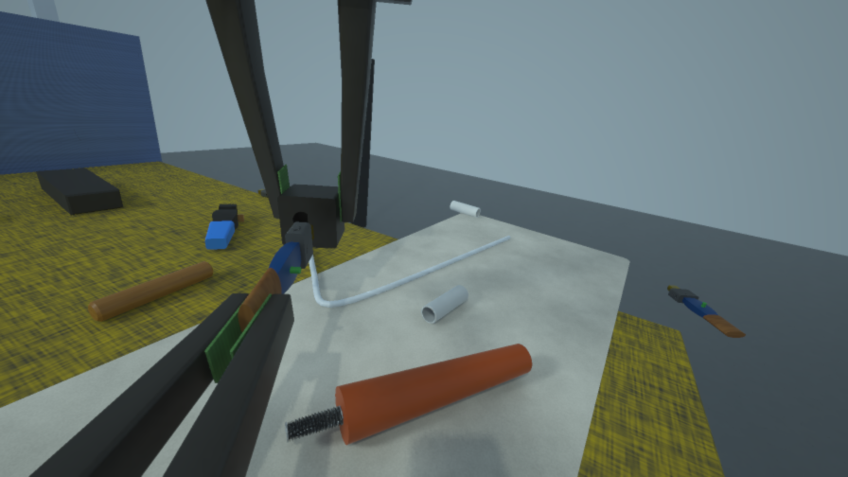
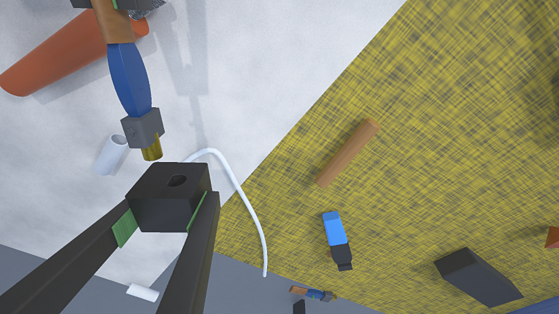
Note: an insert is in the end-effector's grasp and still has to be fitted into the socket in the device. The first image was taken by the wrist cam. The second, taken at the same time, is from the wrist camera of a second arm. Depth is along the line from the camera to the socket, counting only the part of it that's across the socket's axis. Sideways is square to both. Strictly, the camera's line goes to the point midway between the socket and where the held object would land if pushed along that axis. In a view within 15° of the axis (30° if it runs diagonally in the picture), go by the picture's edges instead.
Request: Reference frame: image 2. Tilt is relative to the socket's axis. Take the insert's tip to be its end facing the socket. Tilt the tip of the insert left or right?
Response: Right
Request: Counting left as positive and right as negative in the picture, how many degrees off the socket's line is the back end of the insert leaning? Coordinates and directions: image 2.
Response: -2°
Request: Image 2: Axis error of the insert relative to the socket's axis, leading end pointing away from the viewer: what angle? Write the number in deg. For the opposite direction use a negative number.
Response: -2
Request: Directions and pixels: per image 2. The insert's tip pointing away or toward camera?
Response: toward
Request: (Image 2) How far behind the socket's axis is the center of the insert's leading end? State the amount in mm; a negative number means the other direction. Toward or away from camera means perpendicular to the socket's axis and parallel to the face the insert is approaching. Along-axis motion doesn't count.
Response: 4
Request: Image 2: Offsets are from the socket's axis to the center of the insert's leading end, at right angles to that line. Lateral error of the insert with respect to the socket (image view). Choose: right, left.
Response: Left
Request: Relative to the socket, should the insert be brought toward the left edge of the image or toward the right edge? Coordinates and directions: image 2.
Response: It should be brought toward the right edge.
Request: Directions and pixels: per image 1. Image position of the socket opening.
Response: (302,220)
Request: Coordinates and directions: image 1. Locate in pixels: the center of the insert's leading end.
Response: (309,231)
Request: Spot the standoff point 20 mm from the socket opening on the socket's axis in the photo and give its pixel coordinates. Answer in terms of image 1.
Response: (289,235)
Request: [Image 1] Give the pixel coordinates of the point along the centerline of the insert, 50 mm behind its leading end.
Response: (269,291)
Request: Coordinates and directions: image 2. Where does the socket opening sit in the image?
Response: (175,180)
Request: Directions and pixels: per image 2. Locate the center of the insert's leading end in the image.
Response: (153,156)
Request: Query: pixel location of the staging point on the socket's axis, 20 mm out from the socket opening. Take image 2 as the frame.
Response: (165,144)
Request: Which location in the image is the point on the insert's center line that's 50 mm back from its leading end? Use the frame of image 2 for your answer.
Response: (117,31)
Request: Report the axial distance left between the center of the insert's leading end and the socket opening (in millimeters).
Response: 13 mm
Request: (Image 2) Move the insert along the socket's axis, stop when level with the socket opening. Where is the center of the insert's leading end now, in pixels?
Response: (160,179)
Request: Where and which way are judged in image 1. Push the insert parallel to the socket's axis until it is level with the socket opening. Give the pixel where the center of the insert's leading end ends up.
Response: (316,221)
